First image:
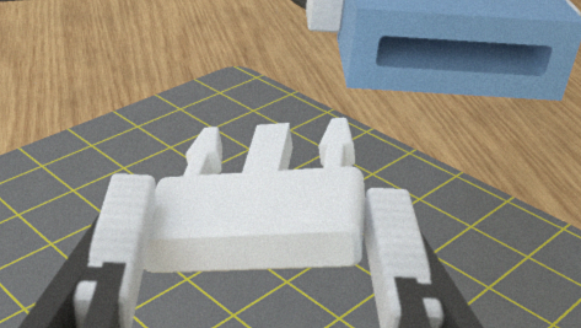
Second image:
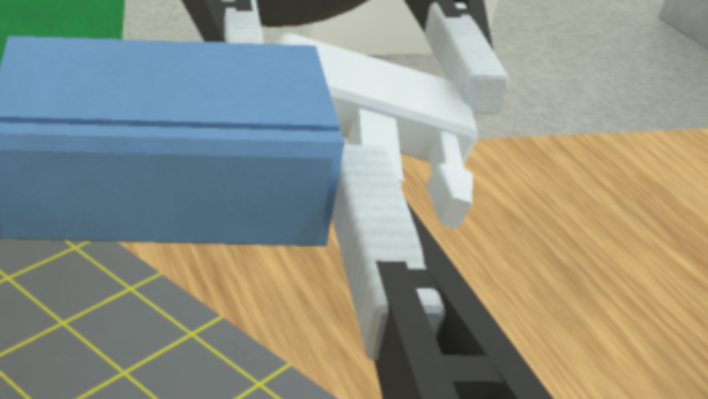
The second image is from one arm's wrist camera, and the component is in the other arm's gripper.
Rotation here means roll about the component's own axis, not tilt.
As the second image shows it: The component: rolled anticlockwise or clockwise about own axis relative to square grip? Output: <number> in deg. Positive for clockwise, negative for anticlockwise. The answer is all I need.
12
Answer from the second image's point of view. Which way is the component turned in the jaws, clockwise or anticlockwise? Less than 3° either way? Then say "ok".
clockwise
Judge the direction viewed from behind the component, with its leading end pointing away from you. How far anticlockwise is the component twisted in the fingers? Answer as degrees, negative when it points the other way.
12
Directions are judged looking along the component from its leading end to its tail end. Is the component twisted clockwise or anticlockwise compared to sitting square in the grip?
clockwise
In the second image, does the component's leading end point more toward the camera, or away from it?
toward
